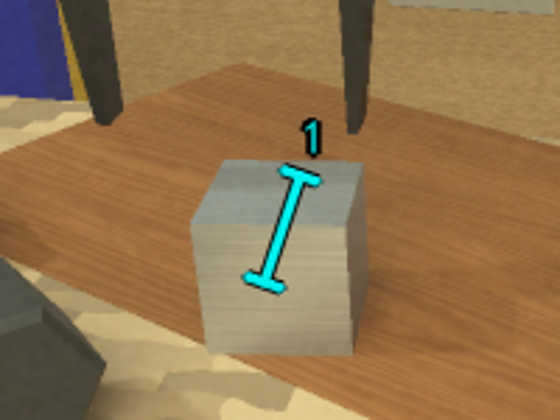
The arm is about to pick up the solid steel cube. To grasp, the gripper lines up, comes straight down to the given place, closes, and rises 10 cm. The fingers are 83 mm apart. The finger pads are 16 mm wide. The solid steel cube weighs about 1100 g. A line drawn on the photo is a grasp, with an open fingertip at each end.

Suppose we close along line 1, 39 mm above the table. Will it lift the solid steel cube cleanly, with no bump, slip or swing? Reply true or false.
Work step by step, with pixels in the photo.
Open fingertips: (264, 282) and (300, 175)
Way in: clear.
The fingers overlap it by 13 mm from their tips.
Width at the pads: 52 mm
Once gripped, the pads press on it head-on.
Weight: about 1100 g
Center of mass: (287, 255), 1 mm horizontally from the middle of where it's gripped
The pads can hold that.
Answer: true
